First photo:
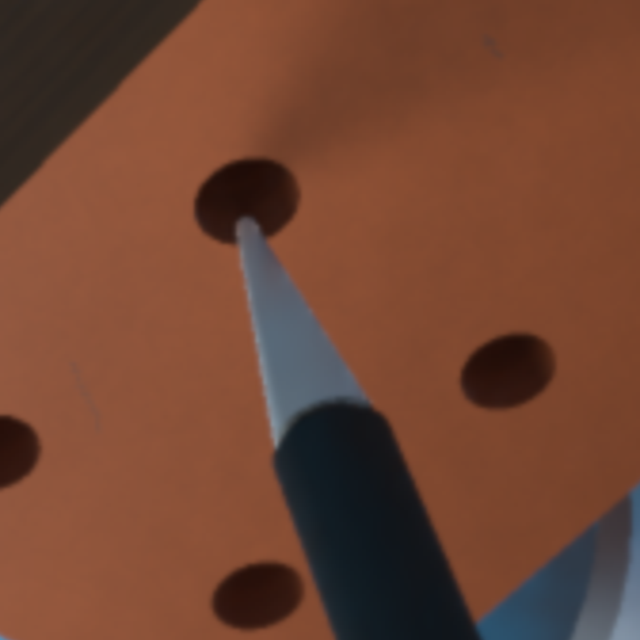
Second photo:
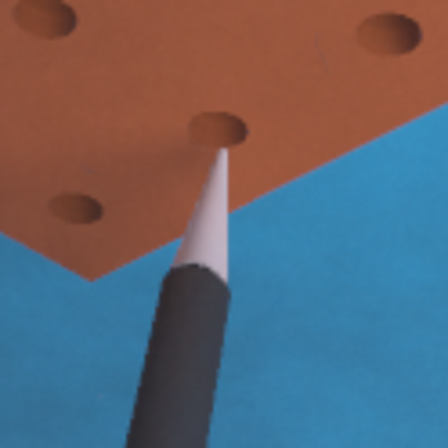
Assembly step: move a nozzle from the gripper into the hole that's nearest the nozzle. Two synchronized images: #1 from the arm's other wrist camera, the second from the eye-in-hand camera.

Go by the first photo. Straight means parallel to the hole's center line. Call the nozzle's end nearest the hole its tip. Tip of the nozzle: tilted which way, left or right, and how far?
2.3° to the left
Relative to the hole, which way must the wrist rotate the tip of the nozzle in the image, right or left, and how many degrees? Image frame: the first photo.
Right, 2.3 degrees
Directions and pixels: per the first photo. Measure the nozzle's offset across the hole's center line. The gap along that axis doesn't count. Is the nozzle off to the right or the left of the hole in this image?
The left
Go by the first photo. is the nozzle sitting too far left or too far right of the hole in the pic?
too far left
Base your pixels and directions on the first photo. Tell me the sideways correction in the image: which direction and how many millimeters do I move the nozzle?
Right, 0.6 mm
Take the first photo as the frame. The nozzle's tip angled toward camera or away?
toward
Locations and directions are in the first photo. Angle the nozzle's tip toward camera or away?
away
